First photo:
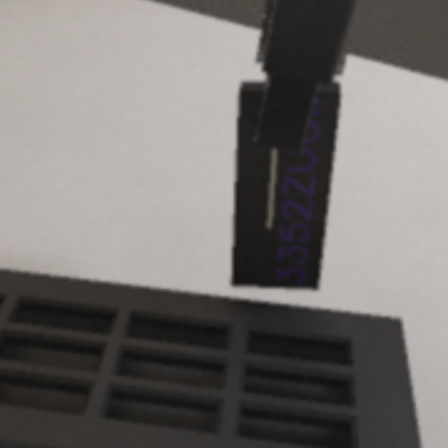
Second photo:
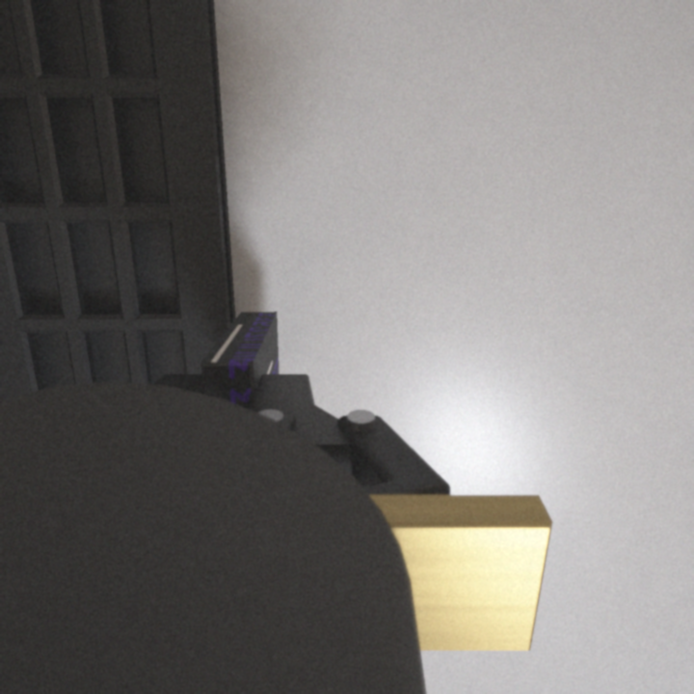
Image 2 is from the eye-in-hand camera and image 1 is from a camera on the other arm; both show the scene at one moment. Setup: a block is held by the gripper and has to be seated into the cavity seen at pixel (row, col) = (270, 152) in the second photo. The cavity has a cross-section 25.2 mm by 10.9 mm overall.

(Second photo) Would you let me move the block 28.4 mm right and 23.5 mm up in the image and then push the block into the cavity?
No. That move goes the wrong way. Swing the block's tail end 5.0° down in the image, pivoting on its leading end. Move the block 28.4 mm left and 23.5 mm up in the image. Then guide it straight in.
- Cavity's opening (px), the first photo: [179, 329]
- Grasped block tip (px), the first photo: [274, 281]
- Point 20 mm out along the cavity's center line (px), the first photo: [185, 260]
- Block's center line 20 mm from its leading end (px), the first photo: [280, 214]
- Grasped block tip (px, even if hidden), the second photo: [261, 353]
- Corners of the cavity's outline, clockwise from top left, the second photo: [126, 223], [167, 223], [177, 315], [138, 315]
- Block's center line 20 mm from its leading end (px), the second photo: [252, 373]
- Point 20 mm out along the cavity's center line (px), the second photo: [126, 287]
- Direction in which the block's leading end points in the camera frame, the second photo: [-0.03, -0.25, 0.97]
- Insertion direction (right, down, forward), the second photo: [-0.01, -0.33, 0.94]
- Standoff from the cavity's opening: 1.2 mm
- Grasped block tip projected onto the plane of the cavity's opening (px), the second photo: [261, 351]
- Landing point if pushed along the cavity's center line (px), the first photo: [274, 285]
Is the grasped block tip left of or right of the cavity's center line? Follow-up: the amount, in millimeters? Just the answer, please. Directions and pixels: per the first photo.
Right, 23.6 mm
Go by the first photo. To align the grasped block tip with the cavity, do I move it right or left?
Left
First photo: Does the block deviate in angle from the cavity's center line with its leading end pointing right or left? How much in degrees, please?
Right, 5.0°
